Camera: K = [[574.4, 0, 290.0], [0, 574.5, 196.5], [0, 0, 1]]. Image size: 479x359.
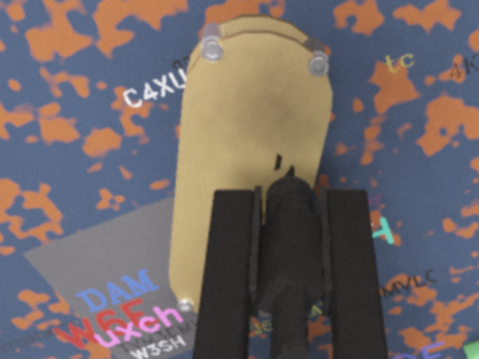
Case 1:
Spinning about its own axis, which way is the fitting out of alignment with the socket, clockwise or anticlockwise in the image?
It's out clockwise.
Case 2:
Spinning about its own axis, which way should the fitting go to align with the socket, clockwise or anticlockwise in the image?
It should go anticlockwise.
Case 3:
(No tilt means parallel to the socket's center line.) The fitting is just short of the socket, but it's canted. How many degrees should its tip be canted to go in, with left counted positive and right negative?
+5°
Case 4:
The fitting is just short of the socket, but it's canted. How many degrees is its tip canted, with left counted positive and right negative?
-5°
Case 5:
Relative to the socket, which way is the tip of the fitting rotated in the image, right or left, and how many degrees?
Right, 5 degrees
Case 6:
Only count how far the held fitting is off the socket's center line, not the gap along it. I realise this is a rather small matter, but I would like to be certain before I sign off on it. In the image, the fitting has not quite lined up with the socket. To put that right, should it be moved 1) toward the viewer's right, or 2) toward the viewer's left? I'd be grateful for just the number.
2
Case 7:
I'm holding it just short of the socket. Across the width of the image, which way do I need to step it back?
To the left.
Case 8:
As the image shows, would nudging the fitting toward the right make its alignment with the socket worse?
Yes
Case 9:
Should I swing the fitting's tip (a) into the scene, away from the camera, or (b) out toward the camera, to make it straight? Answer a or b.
b
